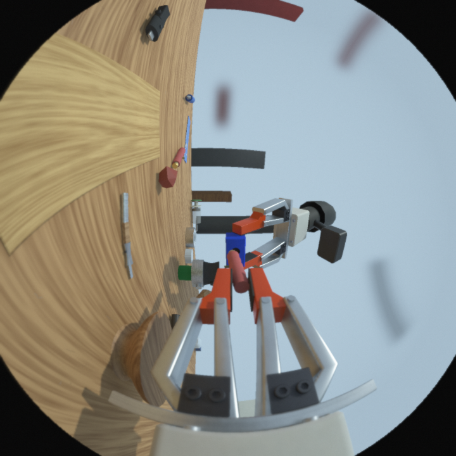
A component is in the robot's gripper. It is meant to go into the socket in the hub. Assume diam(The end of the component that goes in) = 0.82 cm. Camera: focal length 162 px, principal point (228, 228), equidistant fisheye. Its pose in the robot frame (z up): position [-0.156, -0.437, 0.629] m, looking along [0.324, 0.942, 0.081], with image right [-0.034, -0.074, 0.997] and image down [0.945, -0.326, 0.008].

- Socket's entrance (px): (235, 251)
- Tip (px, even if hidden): (232, 253)
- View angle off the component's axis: 27°
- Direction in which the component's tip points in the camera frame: [-0.10, -0.28, 0.95]
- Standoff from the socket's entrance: 10.4 mm
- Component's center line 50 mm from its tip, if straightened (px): (232, 284)
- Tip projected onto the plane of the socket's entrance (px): (232, 248)

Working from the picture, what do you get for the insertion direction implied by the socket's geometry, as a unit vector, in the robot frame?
[0.00, 1.00, 0.10]

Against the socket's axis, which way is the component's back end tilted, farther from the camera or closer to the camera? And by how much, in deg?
Closer, 2°

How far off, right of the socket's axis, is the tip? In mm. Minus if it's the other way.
-3.8

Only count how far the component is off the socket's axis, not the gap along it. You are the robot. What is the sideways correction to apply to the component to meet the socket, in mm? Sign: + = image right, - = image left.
+3.8 mm

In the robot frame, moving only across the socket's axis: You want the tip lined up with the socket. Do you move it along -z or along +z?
+z

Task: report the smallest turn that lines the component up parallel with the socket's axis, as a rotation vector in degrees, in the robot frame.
[7, 0, 3]

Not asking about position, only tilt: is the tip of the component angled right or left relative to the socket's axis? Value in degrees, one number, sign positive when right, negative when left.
-7

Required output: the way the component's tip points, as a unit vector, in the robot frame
[0.04, 1.00, -0.02]
